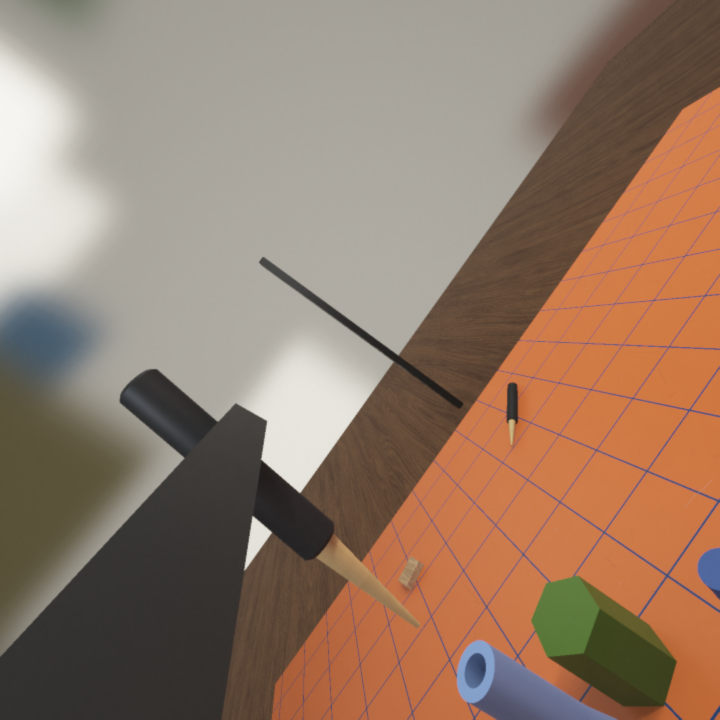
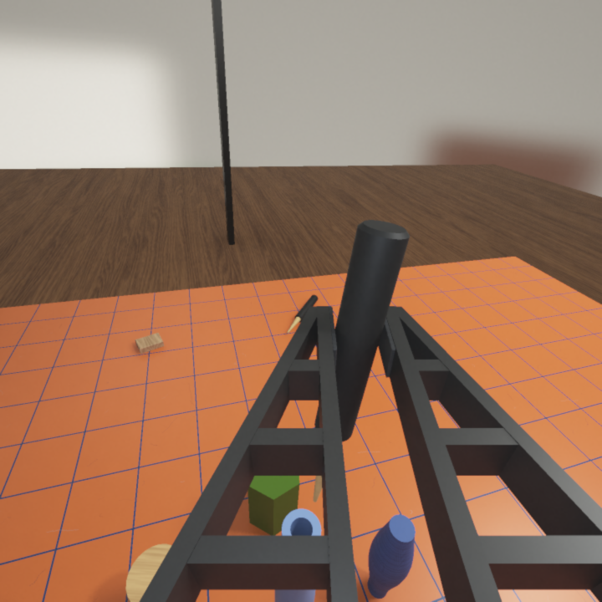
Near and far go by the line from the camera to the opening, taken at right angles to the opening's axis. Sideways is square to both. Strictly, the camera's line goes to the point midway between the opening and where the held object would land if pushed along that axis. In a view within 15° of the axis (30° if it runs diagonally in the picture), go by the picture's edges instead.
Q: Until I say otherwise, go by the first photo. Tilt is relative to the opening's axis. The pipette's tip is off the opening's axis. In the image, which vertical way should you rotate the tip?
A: Up
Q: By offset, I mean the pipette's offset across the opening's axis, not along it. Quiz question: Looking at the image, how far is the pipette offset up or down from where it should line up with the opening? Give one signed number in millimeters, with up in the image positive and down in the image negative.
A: +1.9 mm
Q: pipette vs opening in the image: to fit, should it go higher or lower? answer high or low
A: low
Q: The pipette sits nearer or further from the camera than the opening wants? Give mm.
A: Nearer, 3.0 mm.
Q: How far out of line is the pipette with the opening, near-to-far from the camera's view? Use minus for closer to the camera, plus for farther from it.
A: -3.0 mm
